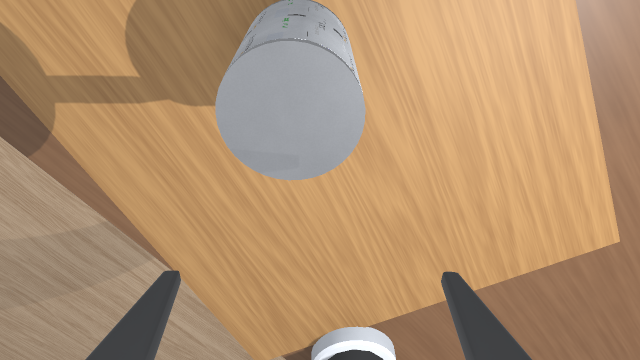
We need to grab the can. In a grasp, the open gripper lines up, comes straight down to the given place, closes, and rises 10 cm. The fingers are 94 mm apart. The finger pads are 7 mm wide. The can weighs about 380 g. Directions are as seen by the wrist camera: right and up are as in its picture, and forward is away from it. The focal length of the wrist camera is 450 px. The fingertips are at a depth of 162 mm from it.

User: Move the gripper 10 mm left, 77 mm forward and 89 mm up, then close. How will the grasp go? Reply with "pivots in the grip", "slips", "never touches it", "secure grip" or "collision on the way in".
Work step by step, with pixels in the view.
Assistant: Open fingertips: (207, 76) and (384, 78)
Their height above the table: 84 mm
Way in: clear.
The fingers overlap it by 26 mm from their tips.
Width at the pads: 71 mm
Once gripped, the pads press on it about 15° from head-on.
Weight: about 380 g
Center of mass: (294, 79), 11 mm horizontally from the middle of where it's gripped
The pads can hold that.
Answer: secure grip

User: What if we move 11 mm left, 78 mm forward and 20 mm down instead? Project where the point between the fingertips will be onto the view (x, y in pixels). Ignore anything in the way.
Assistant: (293, 282)

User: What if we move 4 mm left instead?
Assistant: (301, 277)
